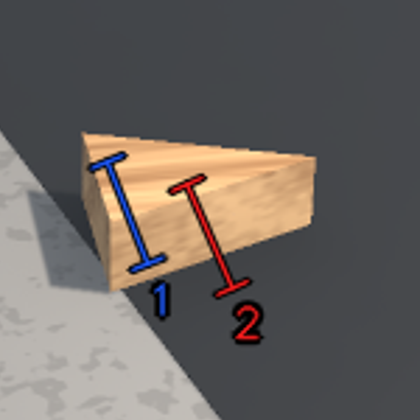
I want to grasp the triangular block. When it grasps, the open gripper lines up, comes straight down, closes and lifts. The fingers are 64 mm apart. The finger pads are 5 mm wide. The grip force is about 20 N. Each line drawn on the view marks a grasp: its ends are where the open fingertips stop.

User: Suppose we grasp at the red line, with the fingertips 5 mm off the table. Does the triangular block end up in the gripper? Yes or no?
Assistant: Yes
